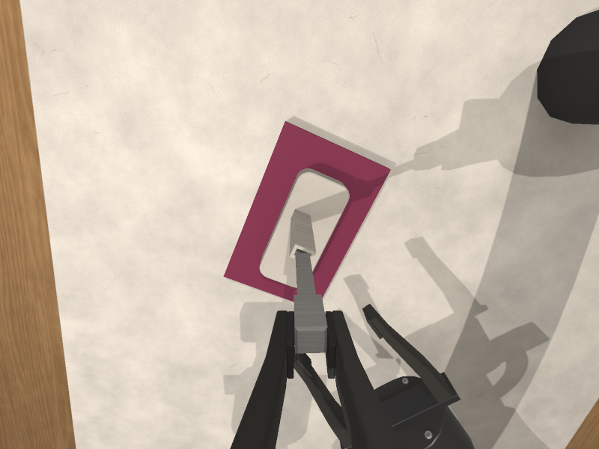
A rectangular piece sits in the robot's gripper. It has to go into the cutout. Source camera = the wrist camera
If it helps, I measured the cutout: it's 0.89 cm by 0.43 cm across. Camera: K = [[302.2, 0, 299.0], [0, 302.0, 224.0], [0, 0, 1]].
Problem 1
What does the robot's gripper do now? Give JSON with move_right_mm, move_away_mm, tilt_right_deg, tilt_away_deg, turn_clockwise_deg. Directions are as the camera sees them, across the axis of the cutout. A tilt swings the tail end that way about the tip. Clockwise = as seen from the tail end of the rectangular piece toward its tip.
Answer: {"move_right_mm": 0.2, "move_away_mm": 0.2, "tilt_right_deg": -1, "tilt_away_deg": 2, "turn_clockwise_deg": 24}
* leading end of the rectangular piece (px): [302, 255]
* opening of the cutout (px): [302, 254]
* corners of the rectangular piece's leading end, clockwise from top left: [295, 252], [309, 252], [309, 258], [295, 258]
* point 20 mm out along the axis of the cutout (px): [303, 271]
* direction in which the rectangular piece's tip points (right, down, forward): [-0.03, -0.31, 0.95]
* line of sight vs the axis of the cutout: 26°
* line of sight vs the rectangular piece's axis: 24°
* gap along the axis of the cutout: 1.3 mm
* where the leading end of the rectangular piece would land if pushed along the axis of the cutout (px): [302, 254]
